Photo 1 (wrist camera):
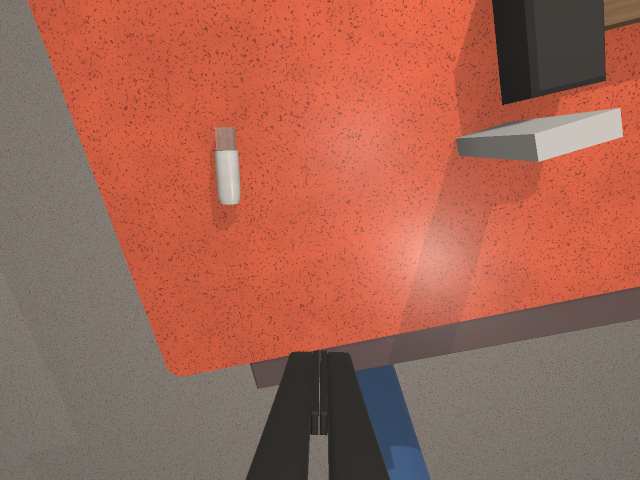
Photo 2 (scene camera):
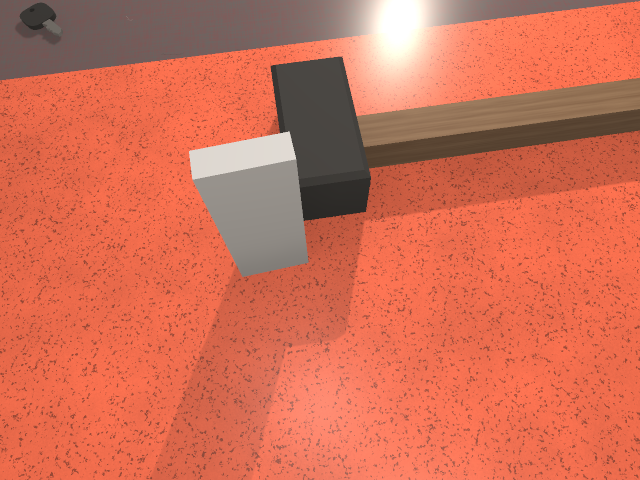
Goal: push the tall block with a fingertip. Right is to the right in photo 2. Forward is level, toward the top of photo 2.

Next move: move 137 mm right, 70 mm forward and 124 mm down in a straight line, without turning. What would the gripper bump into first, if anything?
The tall block
